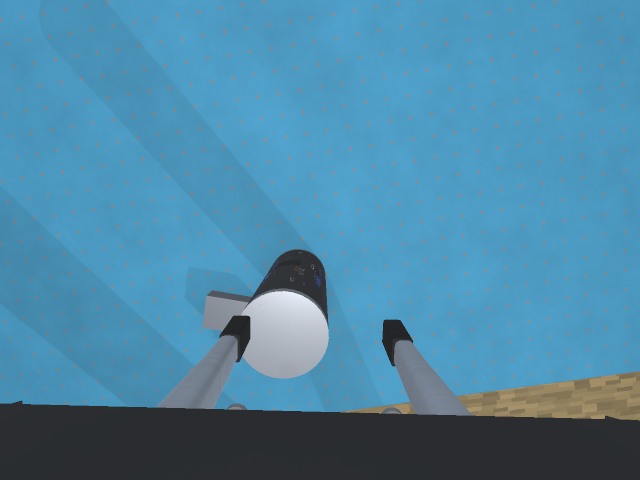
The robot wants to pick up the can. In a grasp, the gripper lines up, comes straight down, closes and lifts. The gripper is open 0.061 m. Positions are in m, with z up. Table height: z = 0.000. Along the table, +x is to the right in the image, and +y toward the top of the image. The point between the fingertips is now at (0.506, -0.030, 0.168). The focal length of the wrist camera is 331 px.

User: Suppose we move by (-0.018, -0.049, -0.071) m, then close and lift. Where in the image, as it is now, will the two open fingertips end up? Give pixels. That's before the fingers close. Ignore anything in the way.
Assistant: (248, 352) and (335, 355)

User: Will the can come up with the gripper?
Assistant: No
